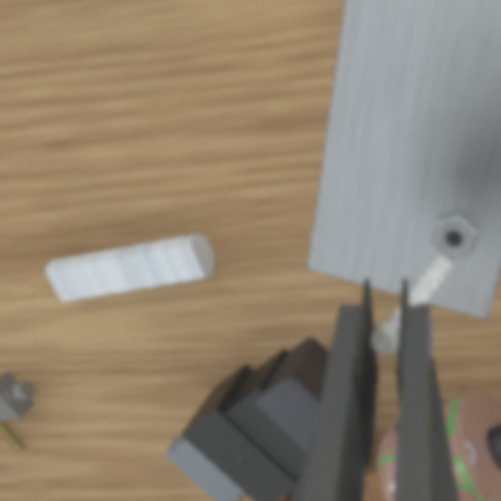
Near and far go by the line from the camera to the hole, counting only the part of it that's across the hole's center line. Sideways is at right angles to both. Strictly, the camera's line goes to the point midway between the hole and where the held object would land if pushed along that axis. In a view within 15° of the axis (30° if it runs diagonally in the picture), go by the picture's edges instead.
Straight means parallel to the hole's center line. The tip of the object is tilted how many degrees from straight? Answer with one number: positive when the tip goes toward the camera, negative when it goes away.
+6°
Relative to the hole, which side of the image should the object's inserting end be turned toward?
Left
